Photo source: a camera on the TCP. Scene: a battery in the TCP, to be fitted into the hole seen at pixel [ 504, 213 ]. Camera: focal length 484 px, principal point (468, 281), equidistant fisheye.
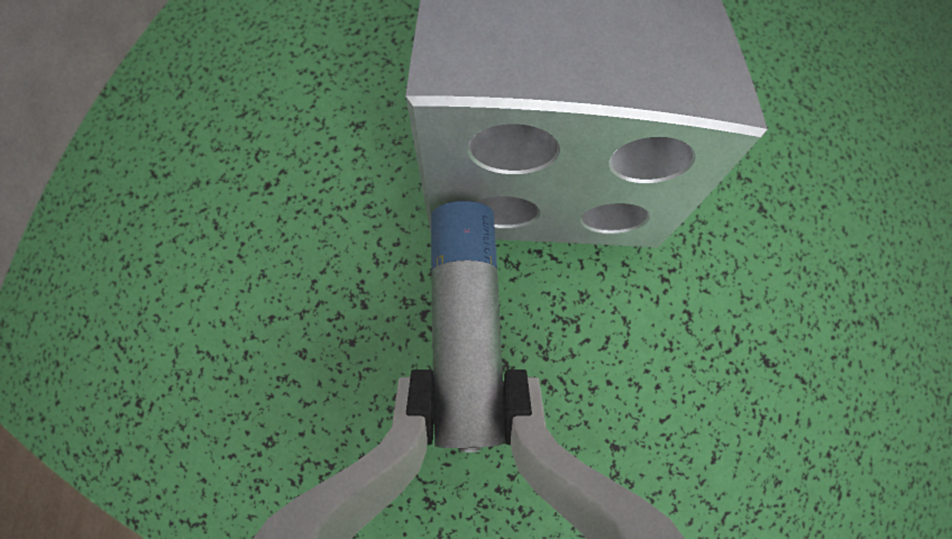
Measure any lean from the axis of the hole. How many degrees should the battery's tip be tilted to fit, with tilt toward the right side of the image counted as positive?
4.2°
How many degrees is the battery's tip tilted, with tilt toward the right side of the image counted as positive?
-4.2°
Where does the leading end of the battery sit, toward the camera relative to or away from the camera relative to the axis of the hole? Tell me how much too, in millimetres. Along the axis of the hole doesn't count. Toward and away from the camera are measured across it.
toward, 8 mm
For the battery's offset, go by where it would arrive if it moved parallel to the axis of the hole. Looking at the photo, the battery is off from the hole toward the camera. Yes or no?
Yes
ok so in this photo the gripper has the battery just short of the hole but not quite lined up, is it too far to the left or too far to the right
too far to the left
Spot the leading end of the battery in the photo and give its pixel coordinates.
(462, 214)
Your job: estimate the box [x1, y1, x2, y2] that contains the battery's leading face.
[431, 200, 493, 227]
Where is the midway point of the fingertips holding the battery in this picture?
(468, 386)
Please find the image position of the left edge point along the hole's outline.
(469, 212)
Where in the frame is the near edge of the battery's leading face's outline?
(461, 200)
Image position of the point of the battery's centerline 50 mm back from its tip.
(468, 389)
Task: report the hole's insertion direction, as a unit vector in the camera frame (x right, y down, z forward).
[0.04, -0.95, 0.30]
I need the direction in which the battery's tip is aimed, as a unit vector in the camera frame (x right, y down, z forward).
[-0.03, -0.95, 0.31]
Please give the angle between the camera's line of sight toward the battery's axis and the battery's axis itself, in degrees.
64.2 degrees
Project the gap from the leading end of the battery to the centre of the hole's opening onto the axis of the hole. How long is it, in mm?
5 mm
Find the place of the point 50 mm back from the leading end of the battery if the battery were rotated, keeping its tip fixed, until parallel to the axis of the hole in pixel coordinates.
(454, 389)
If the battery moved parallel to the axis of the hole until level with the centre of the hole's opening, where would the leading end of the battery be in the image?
(463, 200)
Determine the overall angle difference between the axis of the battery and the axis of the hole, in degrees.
4.3 degrees
